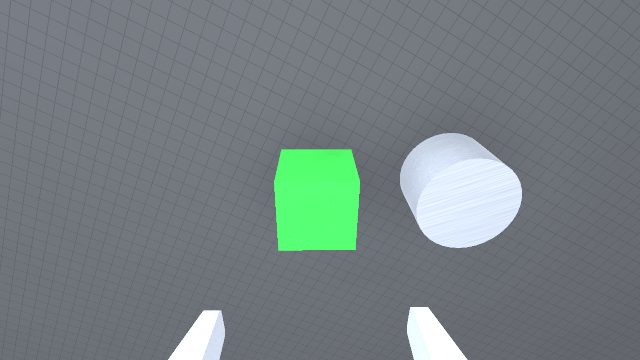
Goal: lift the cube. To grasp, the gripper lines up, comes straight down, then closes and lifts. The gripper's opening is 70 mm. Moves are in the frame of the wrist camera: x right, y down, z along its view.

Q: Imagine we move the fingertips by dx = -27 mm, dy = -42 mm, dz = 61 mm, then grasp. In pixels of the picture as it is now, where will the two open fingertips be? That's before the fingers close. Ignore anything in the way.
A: (206, 200) and (331, 198)

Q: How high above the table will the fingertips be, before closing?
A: 25 mm

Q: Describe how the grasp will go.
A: A finger hits the cube on the way in.
